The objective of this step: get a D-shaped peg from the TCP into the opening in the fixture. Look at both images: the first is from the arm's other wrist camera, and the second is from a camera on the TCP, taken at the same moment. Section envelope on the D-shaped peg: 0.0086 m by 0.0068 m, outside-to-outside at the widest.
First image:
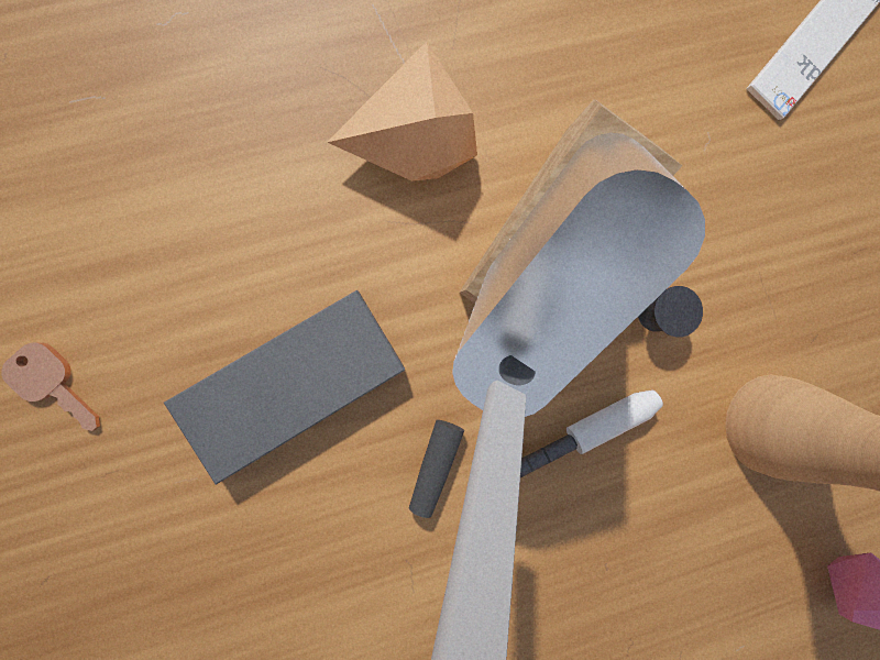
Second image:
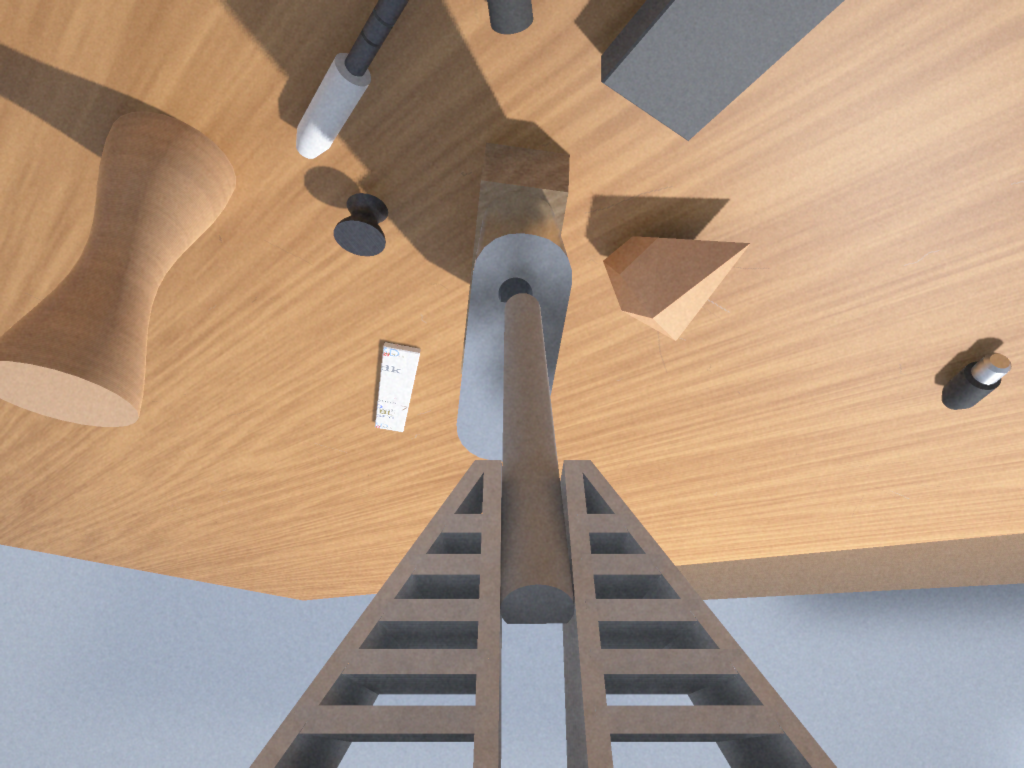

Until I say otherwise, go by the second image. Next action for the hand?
Tilt the D-shaped peg's back end 3.1° nearer to the camera, pivoting on its leading end. Turn it 7.6° clockwise, as seen from its back end. Move the D-shaped peg 2 mm to the left. Then push it straight in.
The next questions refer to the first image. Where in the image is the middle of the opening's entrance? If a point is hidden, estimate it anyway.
[517, 370]
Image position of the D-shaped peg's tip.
[506, 395]
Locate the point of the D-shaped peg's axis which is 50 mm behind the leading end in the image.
[474, 620]
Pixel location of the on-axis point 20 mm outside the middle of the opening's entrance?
[508, 424]
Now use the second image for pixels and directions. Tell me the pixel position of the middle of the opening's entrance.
[515, 294]
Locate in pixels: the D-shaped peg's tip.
[522, 310]
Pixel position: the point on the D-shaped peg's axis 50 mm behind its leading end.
[528, 431]
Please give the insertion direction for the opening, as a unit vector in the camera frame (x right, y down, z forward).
[0.00, -0.46, 0.89]
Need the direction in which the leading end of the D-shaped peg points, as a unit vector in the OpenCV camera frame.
[0.00, -0.51, 0.86]
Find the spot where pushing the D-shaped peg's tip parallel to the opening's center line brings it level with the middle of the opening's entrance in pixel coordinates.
[521, 294]
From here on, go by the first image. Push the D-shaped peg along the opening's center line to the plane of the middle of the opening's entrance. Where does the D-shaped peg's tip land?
[511, 367]
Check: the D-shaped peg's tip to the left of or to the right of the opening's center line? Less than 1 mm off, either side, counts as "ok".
left
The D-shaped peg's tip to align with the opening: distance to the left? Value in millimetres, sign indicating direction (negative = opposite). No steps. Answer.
-1
